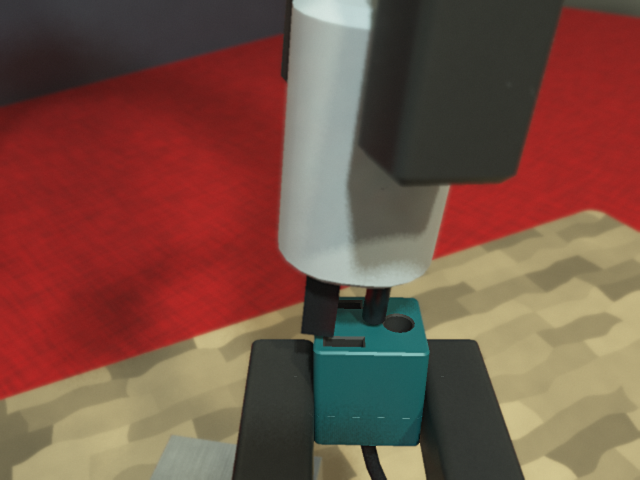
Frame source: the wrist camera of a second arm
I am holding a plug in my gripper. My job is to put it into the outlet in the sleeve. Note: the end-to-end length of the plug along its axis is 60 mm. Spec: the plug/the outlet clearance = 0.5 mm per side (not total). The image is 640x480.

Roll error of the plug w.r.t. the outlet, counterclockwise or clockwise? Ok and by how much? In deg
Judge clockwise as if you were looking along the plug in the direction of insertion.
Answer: 1 degree clockwise
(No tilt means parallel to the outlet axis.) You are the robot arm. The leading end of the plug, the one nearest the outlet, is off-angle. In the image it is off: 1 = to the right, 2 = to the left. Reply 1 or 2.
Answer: 2
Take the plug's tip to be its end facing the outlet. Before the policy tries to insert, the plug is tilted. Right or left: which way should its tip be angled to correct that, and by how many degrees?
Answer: Right, 6 degrees
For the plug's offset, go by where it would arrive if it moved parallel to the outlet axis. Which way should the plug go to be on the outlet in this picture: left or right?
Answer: right
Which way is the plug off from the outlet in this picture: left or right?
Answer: left
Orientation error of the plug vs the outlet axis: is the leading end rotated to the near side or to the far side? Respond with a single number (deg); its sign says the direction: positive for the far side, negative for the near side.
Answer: 5
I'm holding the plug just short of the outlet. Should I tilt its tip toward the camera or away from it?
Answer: Toward the camera.
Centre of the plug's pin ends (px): (344,315)
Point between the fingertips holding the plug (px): (373,124)
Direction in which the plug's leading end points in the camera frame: [-0.09, 0.83, 0.55]
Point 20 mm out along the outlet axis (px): (373,234)
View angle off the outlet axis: 54 degrees
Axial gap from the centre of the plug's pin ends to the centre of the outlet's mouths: 0.16 cm
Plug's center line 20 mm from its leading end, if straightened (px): (346,226)
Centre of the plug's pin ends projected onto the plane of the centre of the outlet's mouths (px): (344,322)
